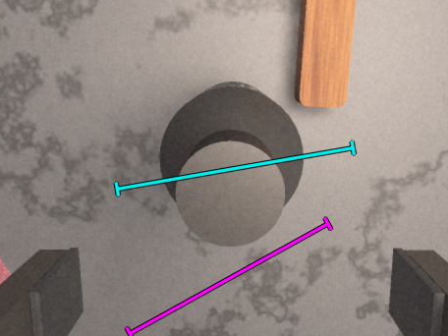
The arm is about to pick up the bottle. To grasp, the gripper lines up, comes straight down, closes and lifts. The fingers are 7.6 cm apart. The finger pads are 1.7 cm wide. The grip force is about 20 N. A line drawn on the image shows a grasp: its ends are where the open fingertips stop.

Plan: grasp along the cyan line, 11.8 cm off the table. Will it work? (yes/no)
yes
